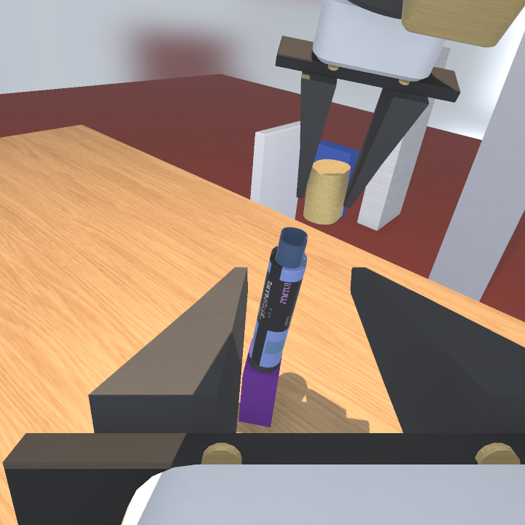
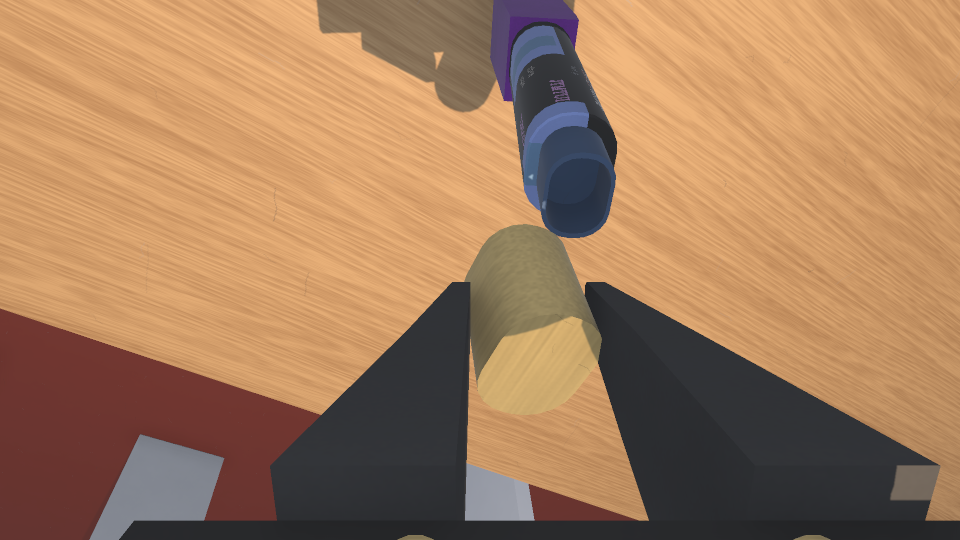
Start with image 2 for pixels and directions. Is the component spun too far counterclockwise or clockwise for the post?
Clockwise
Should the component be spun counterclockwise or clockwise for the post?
Counterclockwise
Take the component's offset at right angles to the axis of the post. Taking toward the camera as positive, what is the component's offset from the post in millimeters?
-11.4 mm
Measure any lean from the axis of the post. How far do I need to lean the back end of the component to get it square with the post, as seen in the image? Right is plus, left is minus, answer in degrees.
-6°
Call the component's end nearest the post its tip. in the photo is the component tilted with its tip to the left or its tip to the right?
left
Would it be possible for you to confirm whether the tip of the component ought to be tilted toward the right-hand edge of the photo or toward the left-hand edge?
It ought to be tilted toward the right-hand edge.
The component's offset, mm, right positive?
-19.5 mm
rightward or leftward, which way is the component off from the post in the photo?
leftward
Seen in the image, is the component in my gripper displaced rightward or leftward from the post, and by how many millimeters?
Leftward, 19.5 mm
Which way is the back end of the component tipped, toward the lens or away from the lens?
Away from the lens
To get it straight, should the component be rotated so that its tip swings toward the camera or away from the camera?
Away from the camera
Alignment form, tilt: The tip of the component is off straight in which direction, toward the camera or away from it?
The tip is off straight by 2° toward the camera.
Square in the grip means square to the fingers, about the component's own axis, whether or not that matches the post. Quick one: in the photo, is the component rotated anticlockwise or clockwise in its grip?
It's rotated clockwise in its grip.
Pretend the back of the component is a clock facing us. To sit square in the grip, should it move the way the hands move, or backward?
It should move backward, 25°.
